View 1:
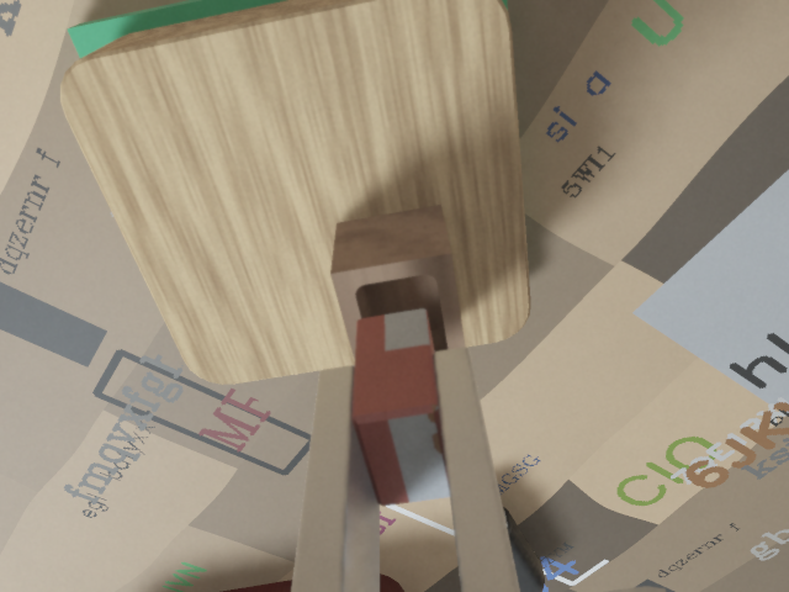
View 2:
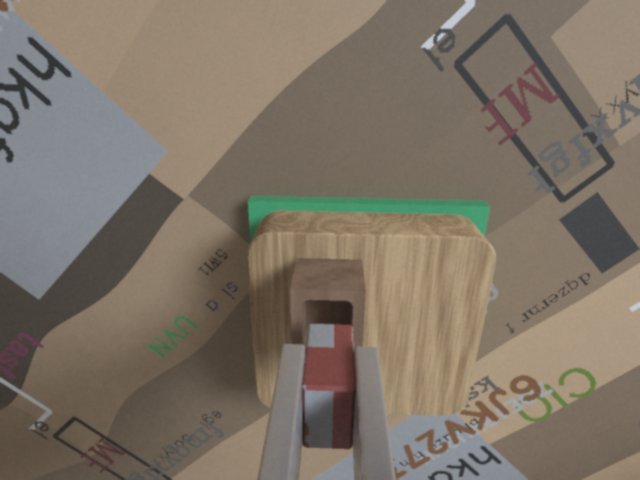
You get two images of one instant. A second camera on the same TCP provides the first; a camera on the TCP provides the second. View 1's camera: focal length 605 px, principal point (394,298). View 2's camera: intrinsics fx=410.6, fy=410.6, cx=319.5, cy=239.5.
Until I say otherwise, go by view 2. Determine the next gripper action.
It's lined up and straight, so slide it straight in.
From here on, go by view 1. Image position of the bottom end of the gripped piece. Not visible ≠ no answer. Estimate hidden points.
(400,355)
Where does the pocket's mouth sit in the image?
(404,328)
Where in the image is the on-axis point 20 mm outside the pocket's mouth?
(409,405)
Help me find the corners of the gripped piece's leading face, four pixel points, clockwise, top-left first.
(361,319), (421,310), (436,387), (381,396)
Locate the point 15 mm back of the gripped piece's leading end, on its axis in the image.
(404,417)
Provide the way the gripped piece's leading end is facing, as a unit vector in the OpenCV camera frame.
[-0.02, -0.55, 0.83]
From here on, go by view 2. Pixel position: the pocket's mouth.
(327,331)
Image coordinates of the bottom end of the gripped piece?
(329,351)
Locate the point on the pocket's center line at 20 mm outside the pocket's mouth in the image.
(325,381)
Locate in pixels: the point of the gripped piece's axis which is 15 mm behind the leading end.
(328,391)
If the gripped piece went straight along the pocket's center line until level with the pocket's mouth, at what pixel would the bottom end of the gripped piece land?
(330,333)
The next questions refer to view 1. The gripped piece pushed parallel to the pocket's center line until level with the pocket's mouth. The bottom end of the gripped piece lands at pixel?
(399,327)
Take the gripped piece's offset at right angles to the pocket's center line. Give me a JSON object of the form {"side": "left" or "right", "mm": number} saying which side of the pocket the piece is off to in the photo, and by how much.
{"side": "left", "mm": 0.9}
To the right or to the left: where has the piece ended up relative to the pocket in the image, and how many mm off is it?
To the left, 0.9 mm
